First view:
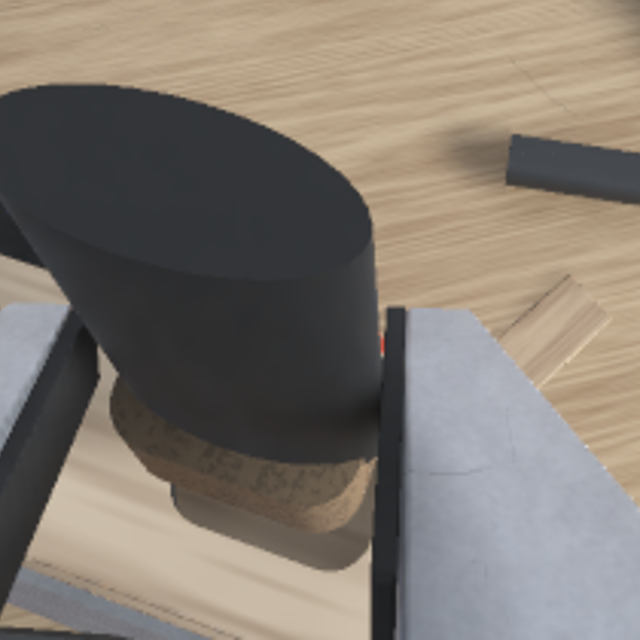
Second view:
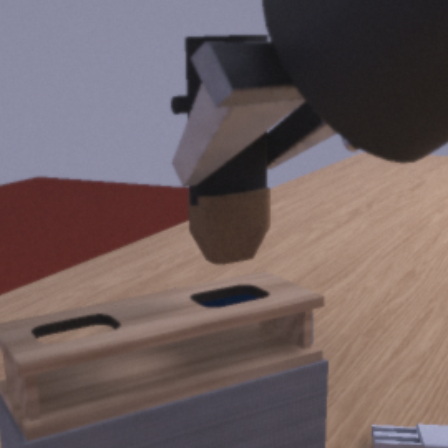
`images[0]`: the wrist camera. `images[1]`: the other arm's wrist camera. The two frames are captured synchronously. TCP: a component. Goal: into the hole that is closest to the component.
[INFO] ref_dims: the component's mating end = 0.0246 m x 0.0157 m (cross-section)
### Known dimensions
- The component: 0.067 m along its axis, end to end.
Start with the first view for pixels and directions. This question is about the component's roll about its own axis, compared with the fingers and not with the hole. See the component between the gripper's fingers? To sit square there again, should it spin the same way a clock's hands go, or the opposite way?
It should spin the opposite way to a clock's hands, by 17°.
